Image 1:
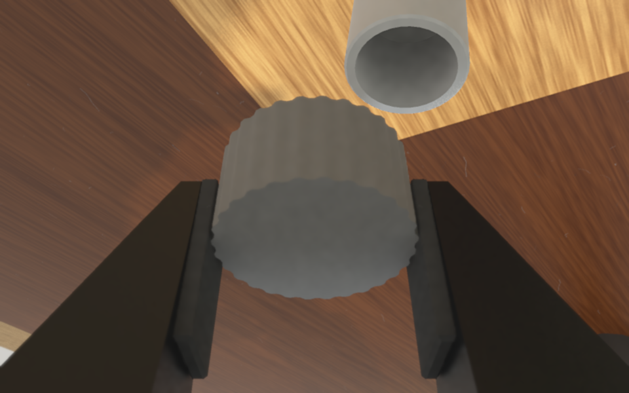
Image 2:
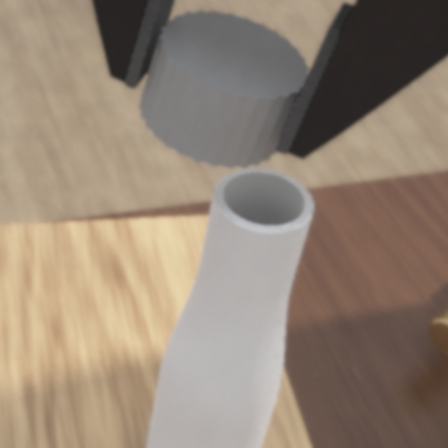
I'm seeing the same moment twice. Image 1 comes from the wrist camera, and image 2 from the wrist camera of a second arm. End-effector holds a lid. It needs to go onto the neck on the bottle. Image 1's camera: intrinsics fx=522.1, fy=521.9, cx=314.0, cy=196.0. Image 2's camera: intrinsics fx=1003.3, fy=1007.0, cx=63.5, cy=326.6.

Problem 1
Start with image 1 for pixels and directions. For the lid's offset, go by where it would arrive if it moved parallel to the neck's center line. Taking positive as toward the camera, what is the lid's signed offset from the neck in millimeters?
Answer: -5.4 mm
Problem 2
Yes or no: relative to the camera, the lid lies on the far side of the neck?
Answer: Yes
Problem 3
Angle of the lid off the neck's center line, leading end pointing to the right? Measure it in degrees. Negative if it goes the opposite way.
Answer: -8
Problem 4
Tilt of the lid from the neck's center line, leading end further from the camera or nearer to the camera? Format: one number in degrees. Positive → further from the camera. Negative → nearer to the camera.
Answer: 4
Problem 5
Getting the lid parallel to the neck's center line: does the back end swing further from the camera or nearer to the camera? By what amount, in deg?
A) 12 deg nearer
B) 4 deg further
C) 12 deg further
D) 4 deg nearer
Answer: B
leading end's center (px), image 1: [314, 167]
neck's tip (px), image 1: [405, 70]
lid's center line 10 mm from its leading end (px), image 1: [314, 222]
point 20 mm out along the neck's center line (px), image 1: [400, 168]
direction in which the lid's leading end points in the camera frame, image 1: [0.00, -0.75, 0.66]
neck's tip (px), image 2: [263, 198]
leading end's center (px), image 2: [210, 121]
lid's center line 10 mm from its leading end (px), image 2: [227, 73]
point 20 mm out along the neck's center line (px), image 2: [285, 110]
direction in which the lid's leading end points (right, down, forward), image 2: [-0.20, 0.67, 0.71]
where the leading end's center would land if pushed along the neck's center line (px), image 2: [196, 195]
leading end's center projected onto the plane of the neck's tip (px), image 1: [328, 89]
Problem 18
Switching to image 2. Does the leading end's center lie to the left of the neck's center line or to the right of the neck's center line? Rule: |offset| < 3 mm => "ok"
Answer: left
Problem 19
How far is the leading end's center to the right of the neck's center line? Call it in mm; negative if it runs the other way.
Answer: -12.6
